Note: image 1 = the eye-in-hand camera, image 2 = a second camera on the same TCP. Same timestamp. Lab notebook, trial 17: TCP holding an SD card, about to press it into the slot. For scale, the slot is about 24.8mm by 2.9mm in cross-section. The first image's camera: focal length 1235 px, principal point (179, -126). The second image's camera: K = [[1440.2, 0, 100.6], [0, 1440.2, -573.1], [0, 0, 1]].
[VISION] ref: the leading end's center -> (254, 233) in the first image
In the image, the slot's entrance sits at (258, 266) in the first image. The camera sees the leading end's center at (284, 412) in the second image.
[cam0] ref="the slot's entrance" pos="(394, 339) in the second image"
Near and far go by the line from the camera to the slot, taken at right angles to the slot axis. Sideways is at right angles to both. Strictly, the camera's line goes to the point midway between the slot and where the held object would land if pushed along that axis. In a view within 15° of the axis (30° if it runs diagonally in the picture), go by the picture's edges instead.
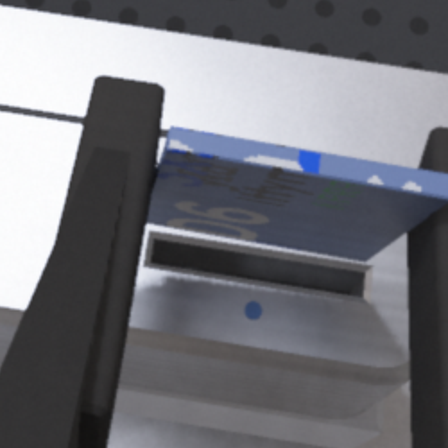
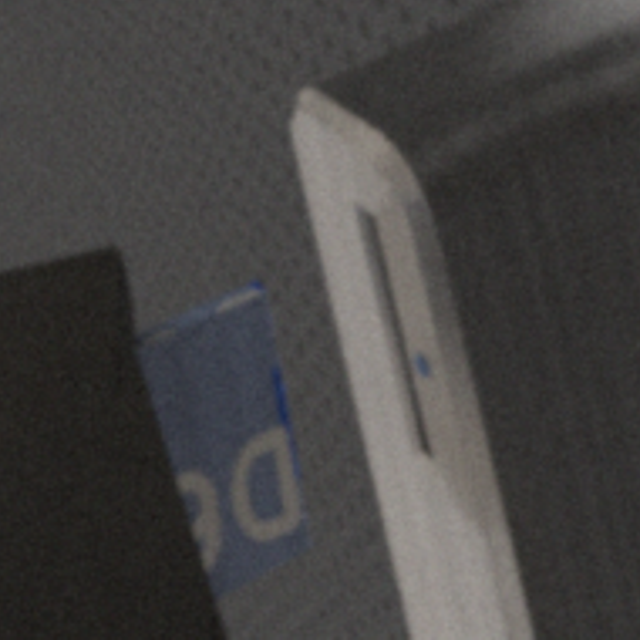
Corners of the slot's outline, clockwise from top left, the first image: (153, 236), (366, 271), (364, 296), (149, 261)
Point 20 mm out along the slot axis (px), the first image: (275, 224)
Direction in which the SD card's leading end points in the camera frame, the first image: [-0.09, 0.44, 0.89]
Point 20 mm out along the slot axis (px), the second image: (216, 436)
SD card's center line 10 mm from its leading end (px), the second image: (192, 458)
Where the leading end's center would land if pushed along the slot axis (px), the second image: (395, 351)
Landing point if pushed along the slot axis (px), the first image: (245, 259)
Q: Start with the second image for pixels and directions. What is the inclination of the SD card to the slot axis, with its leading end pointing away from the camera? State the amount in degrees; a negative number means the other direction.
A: 4.1
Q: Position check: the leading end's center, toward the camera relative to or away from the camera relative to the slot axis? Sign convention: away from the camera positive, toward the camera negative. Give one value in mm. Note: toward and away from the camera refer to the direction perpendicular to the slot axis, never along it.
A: 1.4
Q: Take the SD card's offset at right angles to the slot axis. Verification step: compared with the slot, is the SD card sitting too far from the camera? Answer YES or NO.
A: YES
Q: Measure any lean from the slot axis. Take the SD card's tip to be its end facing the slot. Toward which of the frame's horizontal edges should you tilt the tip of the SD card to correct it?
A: Toward the top edge
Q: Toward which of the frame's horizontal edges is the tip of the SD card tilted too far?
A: Toward the bottom edge
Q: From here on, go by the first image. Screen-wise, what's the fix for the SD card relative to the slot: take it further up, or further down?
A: Take it further down on the screen.
